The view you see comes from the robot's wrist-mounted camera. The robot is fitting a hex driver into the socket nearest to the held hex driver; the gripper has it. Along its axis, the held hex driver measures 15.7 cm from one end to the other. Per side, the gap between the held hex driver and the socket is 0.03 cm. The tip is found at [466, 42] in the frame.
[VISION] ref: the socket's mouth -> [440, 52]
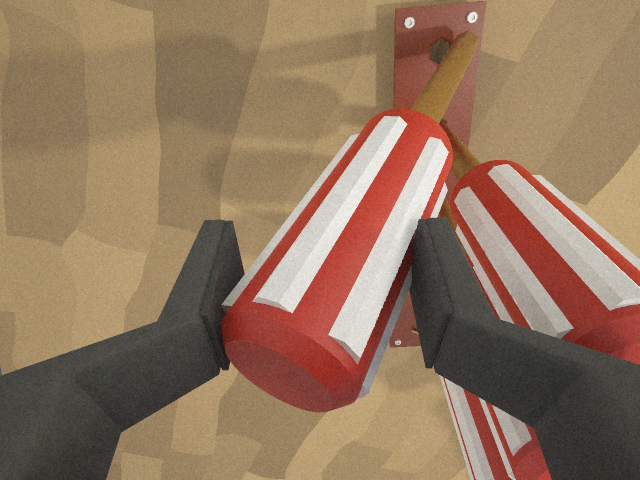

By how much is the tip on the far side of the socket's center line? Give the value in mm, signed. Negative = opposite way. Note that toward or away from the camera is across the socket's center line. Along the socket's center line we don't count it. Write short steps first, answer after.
Tip at [466, 42], socket at [440, 52]
Gap along the axis ≈ 9.1 mm
Pushed straight in, it lands at [460, 39]
Its miss has a component of 12.3 px farther from the camera
Scale that way ≈ 2.2 px/mm
Offset = 12.3 / 2.2 = 5.6 mm
Final answer: +5.6
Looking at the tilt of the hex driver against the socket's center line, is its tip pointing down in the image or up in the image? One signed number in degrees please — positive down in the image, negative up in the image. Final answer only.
-21
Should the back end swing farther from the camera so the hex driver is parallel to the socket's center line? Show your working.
Tip at [466, 42]
50 mm back along its center line: [437, 94]
If it were straight, that would be at [517, 59]
The difference has a component of 47.0 px closer to the camera
At about 2.95 px/mm, that's 47.0 / 2.95 = 15.9 mm
Its back end leans asin(15.9 / 50) = 19° that way, so its tip points farther from the camera
Final answer: yes
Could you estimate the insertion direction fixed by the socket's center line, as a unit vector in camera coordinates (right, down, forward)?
[0.00, -0.54, 0.84]
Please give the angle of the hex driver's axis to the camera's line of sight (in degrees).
20 degrees
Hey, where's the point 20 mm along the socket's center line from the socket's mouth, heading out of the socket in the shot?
[453, 58]
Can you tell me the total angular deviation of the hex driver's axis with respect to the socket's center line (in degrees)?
29 degrees
